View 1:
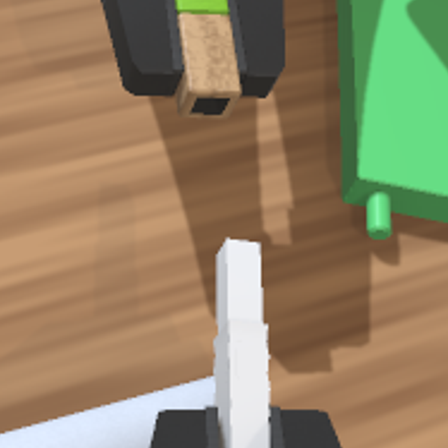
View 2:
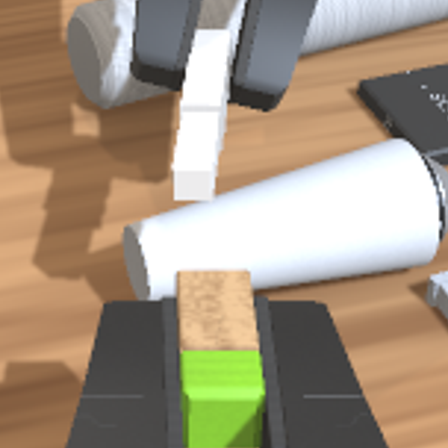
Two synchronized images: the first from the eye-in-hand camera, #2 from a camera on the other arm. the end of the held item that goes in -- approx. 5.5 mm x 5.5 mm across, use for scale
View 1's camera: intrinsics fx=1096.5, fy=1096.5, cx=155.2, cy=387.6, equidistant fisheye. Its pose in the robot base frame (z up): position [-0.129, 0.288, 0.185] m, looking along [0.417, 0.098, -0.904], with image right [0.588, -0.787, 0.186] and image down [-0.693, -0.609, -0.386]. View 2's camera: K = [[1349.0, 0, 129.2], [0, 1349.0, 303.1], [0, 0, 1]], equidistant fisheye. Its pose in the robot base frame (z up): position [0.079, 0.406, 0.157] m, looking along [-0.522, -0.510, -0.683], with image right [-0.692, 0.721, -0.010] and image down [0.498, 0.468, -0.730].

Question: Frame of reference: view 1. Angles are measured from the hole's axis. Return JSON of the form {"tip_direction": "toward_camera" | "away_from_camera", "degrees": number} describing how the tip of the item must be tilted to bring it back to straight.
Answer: {"tip_direction": "toward_camera", "degrees": 7}
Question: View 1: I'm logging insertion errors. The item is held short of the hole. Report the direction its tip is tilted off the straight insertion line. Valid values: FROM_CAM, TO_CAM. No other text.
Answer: FROM_CAM
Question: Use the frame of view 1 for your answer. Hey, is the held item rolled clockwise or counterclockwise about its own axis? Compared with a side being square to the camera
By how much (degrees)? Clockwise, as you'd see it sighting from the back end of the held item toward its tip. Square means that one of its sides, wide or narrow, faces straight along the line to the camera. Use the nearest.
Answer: Hard to tell from this view: probably between 25° clockwise and 7° counterclockwise. I'd look again from closer, or from another side.
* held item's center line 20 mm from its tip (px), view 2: (204, 108)
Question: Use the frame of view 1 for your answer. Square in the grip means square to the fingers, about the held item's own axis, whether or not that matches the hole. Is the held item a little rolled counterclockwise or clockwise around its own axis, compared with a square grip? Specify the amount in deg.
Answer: 15° clockwise
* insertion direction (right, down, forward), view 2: [0.00, 0.59, -0.81]
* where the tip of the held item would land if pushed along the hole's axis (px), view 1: (218, 104)
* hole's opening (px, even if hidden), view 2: (211, 297)
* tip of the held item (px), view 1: (237, 248)
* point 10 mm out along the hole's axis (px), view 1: (216, 158)
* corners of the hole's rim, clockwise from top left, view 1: (196, 97), (230, 97), (222, 114), (189, 114)
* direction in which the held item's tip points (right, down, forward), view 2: [-0.13, 0.65, -0.75]
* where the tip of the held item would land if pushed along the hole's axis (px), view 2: (200, 294)
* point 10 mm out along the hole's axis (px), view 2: (207, 253)
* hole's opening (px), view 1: (209, 106)
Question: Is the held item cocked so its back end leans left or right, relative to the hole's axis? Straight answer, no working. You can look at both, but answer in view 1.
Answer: left
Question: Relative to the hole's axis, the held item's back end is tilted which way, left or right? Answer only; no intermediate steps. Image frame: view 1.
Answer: left
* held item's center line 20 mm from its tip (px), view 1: (240, 364)
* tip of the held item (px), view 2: (192, 185)
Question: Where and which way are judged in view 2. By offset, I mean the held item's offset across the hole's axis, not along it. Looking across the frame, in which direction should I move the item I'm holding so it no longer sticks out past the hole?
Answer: To the right.
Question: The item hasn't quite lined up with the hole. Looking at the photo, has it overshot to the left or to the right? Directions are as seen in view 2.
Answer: It has overshot to the left.
